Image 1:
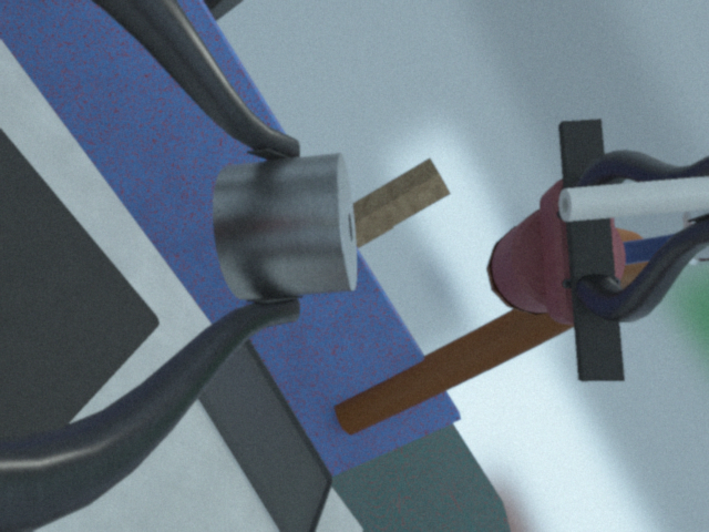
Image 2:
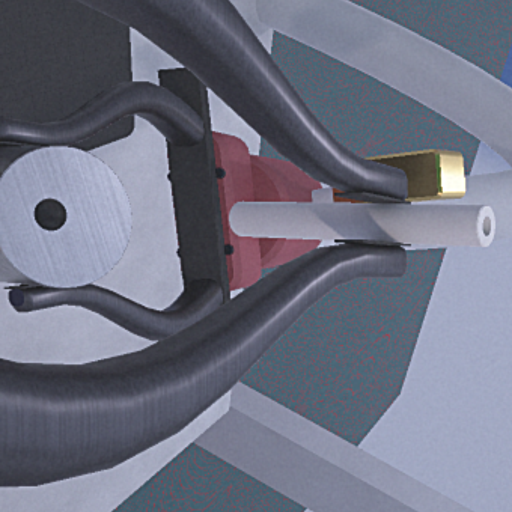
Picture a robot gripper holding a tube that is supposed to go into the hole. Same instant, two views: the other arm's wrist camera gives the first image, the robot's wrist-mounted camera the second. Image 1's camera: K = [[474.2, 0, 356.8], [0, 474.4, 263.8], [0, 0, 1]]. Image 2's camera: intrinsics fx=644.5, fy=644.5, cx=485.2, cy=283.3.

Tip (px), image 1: (565, 205)
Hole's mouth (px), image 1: (350, 227)
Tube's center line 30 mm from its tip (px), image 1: (678, 195)
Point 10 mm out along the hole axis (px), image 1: (383, 224)
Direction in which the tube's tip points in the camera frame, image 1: [-1.00, 0.08, 0.05]
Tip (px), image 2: (242, 218)
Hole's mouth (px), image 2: (50, 214)
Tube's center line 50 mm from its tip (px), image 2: (411, 223)
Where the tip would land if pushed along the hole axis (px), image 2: (82, 213)
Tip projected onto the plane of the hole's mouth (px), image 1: (347, 225)

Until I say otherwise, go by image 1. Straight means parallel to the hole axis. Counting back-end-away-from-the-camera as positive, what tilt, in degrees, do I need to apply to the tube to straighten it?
-2 degrees

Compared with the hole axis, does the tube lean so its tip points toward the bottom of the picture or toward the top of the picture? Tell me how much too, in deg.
Up, 1 deg

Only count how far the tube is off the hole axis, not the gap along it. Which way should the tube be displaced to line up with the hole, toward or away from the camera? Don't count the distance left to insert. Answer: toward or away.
away

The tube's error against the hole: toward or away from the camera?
Toward

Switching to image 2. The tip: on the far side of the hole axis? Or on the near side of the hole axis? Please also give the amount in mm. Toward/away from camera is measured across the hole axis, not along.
Far side, 9.1 mm

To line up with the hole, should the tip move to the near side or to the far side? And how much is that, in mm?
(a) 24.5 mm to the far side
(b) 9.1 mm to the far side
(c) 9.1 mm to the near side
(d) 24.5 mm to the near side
c
